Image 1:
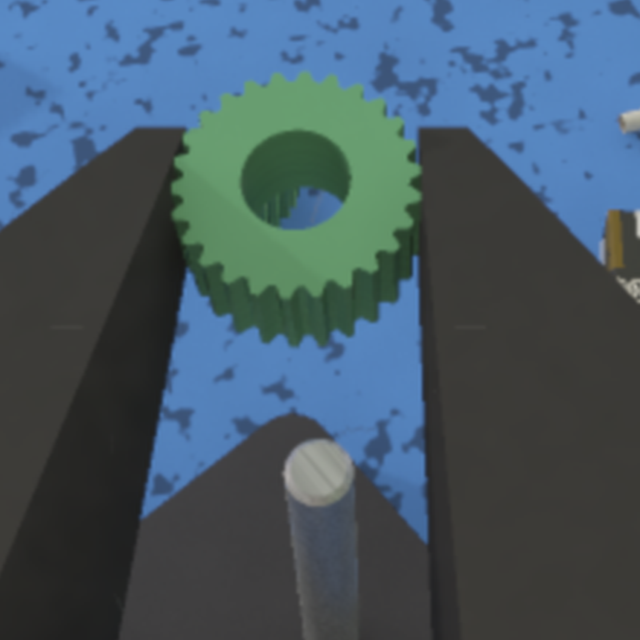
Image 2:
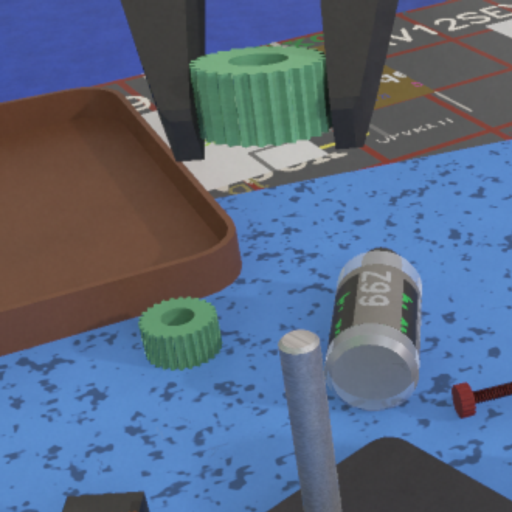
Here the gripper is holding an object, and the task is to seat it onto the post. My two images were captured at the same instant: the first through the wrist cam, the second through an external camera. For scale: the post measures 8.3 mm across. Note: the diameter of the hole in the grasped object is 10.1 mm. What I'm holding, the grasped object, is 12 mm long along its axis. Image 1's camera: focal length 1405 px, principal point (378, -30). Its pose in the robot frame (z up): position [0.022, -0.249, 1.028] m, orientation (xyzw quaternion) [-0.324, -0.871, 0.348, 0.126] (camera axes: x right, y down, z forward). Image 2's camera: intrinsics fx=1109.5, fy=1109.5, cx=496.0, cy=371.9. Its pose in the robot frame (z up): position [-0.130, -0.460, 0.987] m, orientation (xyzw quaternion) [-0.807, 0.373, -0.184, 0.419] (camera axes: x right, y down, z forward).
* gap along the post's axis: 45.6 mm
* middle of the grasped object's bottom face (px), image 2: (267, 128)

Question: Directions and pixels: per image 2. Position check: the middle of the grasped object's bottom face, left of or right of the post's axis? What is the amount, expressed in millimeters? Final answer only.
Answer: 0.3 mm left
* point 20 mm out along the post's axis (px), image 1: (312, 390)
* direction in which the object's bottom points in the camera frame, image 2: [0.03, 0.89, 0.46]
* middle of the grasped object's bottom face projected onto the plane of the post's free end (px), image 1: (319, 442)

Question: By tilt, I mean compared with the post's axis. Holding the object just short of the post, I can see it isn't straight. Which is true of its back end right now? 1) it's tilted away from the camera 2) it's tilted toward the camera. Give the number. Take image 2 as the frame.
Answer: 1

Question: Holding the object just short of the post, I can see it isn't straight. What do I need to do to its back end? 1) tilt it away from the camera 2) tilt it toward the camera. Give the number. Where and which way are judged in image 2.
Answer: 2
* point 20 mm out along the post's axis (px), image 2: (285, 250)
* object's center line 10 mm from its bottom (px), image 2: (259, 70)
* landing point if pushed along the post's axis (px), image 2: (298, 348)
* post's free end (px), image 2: (298, 338)

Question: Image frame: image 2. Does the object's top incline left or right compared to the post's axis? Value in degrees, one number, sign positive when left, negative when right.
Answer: -1
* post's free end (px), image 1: (318, 469)
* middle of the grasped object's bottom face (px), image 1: (303, 234)
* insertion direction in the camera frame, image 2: [0.01, 0.81, 0.58]

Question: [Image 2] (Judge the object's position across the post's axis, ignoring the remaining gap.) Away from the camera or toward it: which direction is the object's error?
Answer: Toward the camera.
